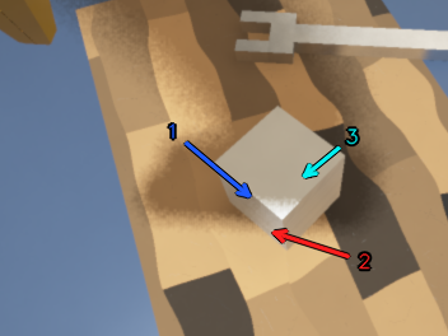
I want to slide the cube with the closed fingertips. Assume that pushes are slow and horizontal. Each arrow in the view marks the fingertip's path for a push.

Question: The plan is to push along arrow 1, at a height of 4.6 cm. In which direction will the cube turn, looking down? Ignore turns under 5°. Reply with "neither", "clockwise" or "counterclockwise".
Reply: counterclockwise
